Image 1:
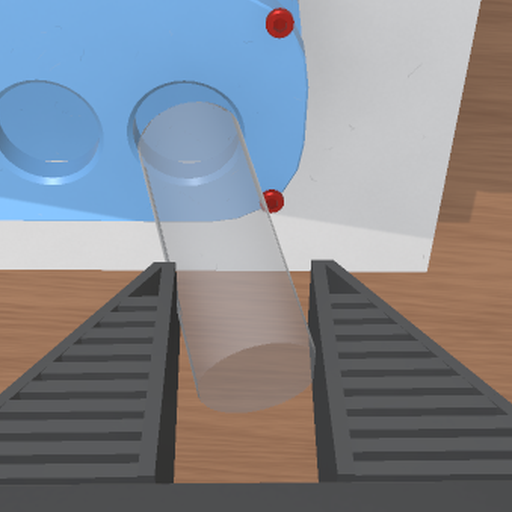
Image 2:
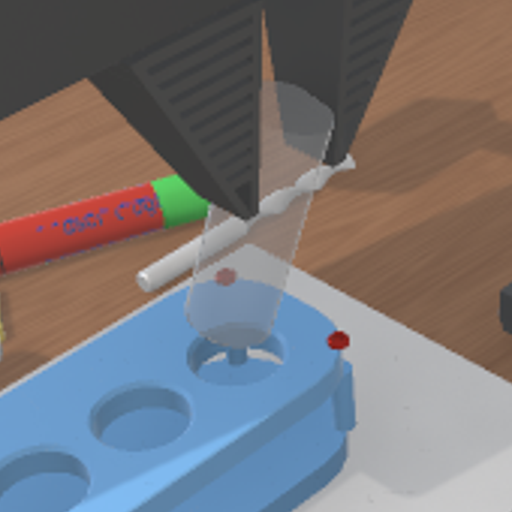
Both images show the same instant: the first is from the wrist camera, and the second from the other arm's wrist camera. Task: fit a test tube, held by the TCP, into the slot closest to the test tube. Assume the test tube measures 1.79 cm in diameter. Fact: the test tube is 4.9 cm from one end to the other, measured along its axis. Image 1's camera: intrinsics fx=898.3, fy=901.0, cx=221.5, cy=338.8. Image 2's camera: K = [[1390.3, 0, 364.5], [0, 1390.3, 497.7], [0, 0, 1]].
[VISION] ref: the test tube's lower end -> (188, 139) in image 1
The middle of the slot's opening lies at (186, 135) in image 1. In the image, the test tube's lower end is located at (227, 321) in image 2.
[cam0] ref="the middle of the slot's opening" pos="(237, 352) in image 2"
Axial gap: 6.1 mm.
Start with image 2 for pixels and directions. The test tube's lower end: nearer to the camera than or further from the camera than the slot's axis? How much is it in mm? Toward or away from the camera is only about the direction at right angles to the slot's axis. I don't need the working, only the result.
Further, 2.7 mm

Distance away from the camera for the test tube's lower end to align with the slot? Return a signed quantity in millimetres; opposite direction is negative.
-2.7

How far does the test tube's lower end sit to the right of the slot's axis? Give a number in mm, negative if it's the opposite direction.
-1.1

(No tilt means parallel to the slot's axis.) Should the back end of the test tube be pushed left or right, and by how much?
Left, 19°
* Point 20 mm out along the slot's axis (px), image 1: (181, 199)
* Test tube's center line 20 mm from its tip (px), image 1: (214, 225)
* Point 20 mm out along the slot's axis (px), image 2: (226, 272)
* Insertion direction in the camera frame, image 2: [0.04, 0.71, 0.70]
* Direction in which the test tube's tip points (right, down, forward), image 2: [-0.28, 0.69, 0.66]
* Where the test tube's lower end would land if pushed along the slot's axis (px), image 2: (231, 345)
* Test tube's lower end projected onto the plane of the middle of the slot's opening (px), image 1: (190, 121)

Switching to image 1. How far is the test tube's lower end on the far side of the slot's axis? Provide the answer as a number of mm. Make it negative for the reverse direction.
-2.9

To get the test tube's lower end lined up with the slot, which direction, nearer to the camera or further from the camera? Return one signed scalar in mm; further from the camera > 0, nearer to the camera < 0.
2.9
